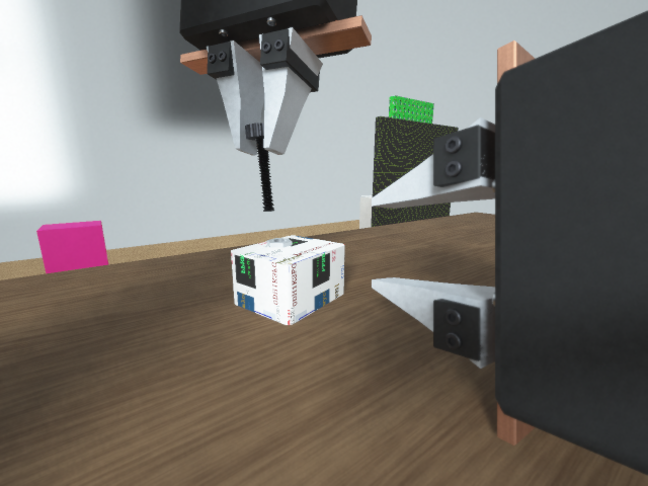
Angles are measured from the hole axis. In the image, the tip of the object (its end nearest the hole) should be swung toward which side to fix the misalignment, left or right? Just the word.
left

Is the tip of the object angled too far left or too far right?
Too far right

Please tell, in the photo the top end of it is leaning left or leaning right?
left

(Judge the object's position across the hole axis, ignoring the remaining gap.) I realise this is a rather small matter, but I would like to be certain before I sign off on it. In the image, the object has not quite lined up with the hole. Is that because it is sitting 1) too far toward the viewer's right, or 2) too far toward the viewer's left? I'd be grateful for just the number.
2

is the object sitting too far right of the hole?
no

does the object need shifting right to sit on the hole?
yes
